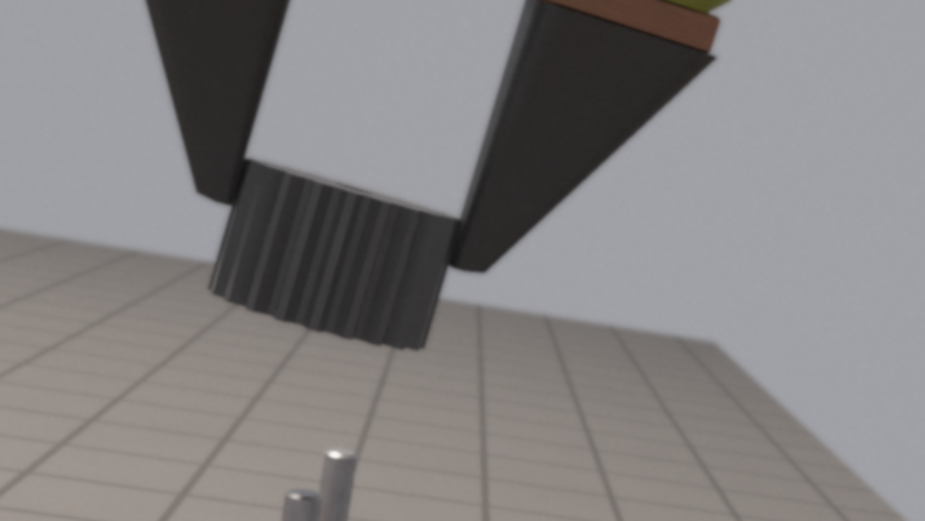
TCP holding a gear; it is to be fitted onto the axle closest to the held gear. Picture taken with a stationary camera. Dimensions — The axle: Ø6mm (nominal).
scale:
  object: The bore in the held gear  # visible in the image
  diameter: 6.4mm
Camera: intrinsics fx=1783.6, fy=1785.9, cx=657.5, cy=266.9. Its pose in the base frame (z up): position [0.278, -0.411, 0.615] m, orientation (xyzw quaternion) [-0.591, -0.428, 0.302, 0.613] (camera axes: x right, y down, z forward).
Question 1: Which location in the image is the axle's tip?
[304, 492]

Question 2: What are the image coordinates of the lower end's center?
[317, 318]

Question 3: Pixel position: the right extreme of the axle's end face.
[319, 494]

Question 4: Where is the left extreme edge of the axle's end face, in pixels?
[289, 490]

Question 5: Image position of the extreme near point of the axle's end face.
[304, 495]

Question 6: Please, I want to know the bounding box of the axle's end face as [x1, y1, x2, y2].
[289, 488, 319, 496]

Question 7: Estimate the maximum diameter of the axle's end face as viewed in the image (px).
31

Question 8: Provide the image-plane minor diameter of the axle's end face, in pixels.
7

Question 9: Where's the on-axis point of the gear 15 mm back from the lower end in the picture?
[343, 227]

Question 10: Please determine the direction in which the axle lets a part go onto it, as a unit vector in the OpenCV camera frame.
[-0.17, 0.98, 0.07]

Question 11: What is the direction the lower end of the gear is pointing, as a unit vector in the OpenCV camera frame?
[-0.28, 0.96, 0.03]

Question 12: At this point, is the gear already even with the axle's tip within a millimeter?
no

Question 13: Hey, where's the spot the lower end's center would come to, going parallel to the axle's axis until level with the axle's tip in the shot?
[289, 492]

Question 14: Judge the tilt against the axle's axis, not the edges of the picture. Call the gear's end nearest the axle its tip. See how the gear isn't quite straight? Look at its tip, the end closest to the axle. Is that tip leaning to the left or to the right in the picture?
Left

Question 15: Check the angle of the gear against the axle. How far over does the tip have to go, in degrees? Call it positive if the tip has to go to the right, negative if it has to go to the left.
+7°

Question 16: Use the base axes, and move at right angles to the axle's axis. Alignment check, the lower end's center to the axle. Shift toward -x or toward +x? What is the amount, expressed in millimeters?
0 mm

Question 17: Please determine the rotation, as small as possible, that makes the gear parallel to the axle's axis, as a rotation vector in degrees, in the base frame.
[7, -1, 0]

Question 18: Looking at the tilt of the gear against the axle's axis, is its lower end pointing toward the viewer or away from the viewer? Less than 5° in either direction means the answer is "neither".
neither

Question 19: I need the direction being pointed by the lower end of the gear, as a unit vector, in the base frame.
[-0.02, -0.12, -0.99]

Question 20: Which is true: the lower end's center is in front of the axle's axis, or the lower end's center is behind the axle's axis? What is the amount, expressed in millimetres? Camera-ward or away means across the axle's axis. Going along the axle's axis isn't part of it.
1 mm in front

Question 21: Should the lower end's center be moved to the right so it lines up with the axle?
yes

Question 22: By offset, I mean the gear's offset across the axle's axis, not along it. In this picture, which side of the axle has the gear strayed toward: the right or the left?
It has strayed toward the left.

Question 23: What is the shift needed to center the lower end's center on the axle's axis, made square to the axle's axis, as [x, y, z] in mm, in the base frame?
[-0.3, 2.5, 0.0]

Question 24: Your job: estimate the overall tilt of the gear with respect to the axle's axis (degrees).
7
